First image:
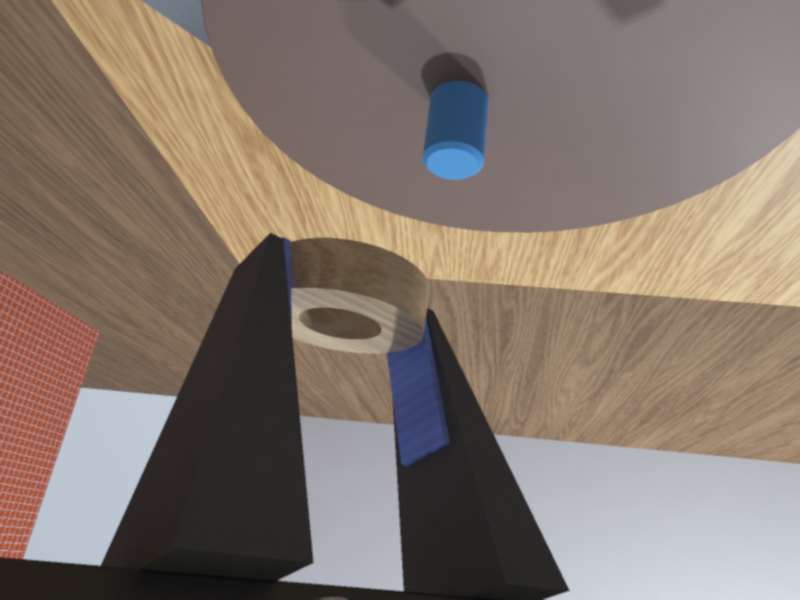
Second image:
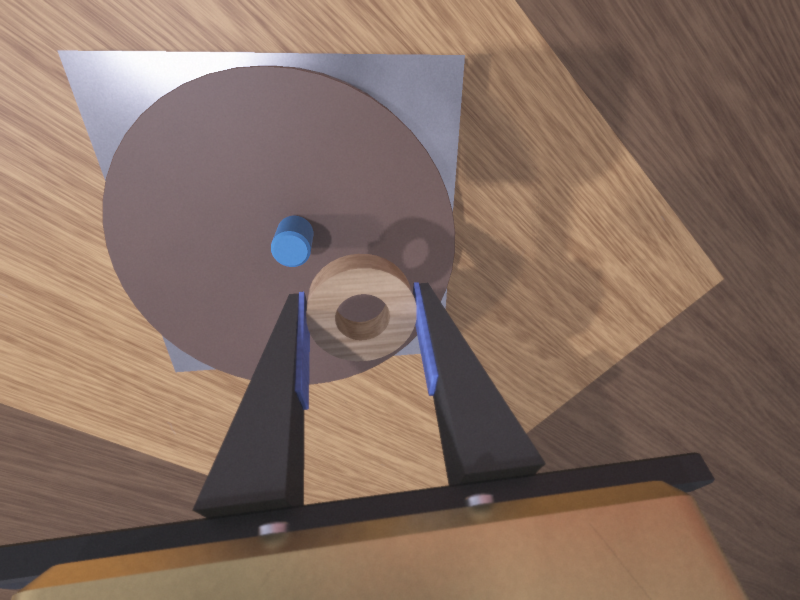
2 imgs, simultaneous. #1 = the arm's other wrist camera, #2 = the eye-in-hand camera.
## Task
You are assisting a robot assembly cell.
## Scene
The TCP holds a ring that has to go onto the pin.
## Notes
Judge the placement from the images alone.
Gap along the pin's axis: 38.6 mm
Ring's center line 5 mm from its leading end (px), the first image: [344, 302]
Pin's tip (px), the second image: [290, 250]

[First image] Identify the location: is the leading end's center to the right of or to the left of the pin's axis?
Left

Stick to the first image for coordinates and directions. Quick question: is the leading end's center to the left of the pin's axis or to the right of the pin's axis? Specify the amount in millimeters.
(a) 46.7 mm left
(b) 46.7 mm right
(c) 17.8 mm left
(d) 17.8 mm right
c
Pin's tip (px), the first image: [452, 164]
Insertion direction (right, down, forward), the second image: [-0.13, -0.50, 0.85]
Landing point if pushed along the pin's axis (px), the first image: [377, 109]
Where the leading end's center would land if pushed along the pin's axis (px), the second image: [356, 247]
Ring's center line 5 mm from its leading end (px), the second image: [361, 309]

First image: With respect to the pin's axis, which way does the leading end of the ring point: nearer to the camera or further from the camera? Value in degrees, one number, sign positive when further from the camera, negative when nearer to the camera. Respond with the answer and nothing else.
0.9

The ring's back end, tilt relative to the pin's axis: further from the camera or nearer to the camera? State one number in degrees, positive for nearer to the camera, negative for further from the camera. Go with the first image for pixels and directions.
0.9
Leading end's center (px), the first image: [348, 277]
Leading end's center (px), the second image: [360, 300]
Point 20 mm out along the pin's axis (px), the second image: [283, 275]

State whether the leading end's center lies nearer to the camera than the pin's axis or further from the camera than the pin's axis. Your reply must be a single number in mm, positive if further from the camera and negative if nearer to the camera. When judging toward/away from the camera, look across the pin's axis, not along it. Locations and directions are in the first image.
-15.6

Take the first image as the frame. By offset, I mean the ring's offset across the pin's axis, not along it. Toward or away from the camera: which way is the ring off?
Toward the camera
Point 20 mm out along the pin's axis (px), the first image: [444, 241]

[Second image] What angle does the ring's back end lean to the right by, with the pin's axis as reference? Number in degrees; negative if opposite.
1.1

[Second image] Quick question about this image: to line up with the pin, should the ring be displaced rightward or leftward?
It should be displaced leftward.

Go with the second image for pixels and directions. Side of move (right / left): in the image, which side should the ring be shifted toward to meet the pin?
Left
